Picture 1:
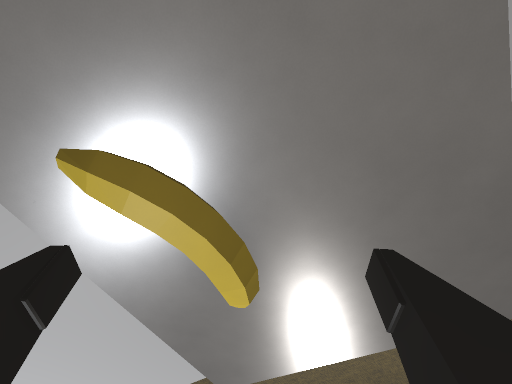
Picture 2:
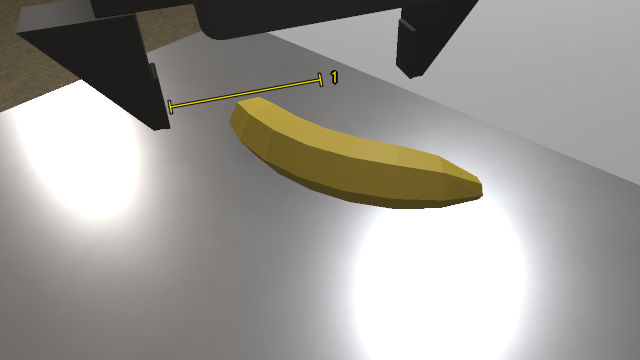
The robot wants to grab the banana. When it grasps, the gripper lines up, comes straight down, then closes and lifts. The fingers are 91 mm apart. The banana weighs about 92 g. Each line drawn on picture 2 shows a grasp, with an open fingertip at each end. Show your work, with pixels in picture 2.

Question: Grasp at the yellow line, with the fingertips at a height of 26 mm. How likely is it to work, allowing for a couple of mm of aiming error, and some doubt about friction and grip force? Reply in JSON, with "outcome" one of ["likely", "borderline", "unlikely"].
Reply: Open fingertips: [170, 107] and [320, 79]
Way in: clear.
Between the pads: nothing. They close 2 mm short of it.
Answer: {"outcome": "unlikely"}
